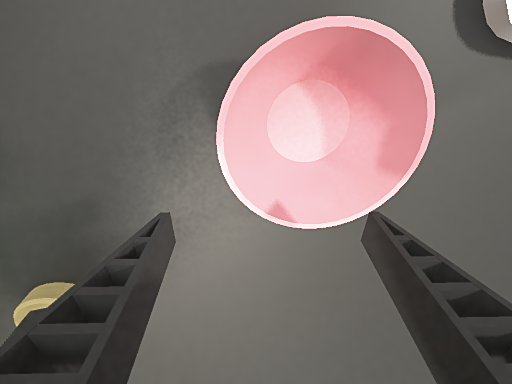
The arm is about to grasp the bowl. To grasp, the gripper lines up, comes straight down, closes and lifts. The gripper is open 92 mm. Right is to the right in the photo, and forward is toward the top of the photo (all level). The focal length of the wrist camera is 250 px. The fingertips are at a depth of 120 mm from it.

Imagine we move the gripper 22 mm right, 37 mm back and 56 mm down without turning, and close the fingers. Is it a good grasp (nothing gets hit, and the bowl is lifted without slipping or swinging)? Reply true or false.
false
